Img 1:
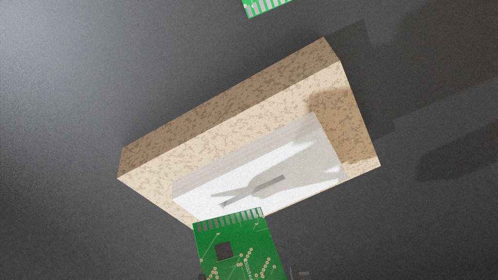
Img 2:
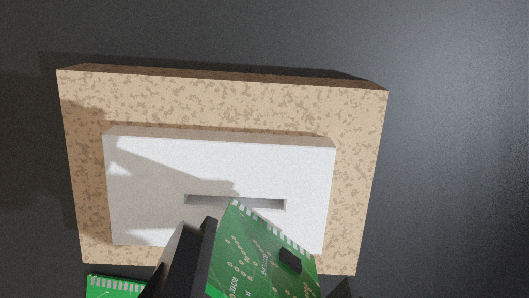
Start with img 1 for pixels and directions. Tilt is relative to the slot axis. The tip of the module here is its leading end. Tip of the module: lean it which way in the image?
Right
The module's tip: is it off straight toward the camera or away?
Toward, by 8°.
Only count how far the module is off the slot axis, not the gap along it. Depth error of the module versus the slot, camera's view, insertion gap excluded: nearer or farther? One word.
farther
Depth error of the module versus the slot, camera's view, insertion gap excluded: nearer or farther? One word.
farther
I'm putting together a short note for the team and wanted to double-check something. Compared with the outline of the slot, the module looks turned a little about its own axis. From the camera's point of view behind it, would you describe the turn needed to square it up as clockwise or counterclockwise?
Counterclockwise
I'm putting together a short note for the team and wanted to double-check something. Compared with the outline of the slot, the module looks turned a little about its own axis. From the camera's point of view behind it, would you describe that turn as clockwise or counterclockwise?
Clockwise
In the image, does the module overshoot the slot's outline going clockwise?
Yes.
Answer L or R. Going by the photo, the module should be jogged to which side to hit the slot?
R
